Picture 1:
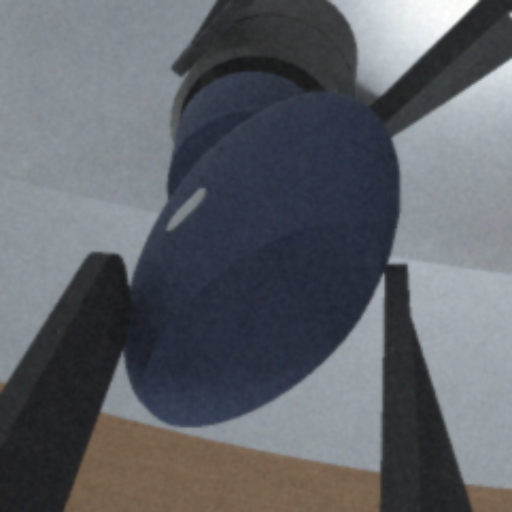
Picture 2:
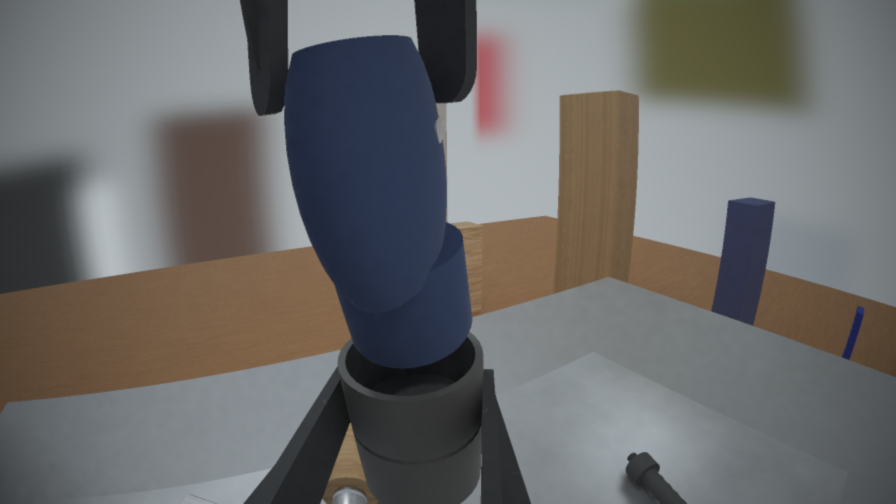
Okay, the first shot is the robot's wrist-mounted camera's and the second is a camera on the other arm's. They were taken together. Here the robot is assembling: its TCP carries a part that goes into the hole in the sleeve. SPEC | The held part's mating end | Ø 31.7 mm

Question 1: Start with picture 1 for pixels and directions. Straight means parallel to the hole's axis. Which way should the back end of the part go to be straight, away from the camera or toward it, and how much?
Away from the camera, 5 degrees.
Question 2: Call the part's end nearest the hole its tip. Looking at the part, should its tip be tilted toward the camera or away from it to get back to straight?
toward
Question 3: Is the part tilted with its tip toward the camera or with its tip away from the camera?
It's tilted 5° with its tip away from the camera.
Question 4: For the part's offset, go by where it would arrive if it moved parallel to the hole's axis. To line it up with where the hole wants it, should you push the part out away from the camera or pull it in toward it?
Push out
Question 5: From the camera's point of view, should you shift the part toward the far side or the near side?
The far side
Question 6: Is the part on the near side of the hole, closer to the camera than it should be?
Yes
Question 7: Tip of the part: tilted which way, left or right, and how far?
8° to the left
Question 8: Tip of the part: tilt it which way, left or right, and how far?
8° to the right
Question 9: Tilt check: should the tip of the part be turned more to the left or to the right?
right
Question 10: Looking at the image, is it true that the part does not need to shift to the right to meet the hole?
No
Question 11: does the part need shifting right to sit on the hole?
yes
